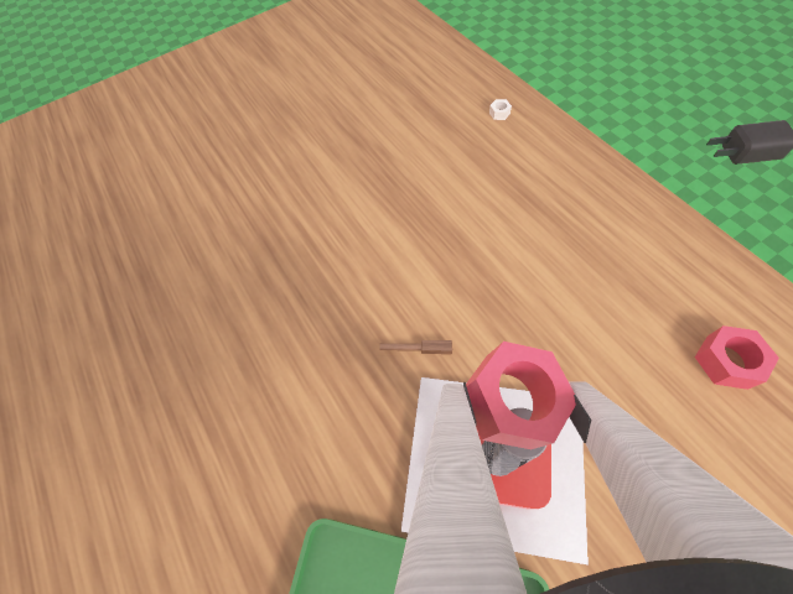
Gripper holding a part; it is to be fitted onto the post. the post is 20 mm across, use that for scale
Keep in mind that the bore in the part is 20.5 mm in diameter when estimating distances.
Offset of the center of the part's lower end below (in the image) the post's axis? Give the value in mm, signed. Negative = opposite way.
-10
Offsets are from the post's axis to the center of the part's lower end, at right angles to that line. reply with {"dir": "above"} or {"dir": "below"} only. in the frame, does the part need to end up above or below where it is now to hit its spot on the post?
{"dir": "below"}
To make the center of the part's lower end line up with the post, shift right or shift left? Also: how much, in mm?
6 mm right
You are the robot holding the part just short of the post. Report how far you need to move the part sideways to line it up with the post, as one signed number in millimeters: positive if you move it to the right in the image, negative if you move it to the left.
+6 mm
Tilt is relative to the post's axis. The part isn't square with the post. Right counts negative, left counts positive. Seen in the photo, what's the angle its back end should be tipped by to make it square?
15°
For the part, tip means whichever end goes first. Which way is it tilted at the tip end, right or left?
left
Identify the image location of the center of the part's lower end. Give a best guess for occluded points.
[507, 401]
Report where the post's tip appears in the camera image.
[523, 432]
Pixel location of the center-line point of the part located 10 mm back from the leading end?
[518, 394]
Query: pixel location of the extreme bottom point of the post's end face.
[526, 457]
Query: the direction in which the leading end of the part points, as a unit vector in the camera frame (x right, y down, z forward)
[-0.18, 0.44, 0.88]
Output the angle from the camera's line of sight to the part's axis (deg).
28
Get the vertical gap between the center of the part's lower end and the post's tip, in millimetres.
10
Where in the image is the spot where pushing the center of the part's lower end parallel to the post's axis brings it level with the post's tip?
[503, 406]
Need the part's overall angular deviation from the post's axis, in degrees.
15
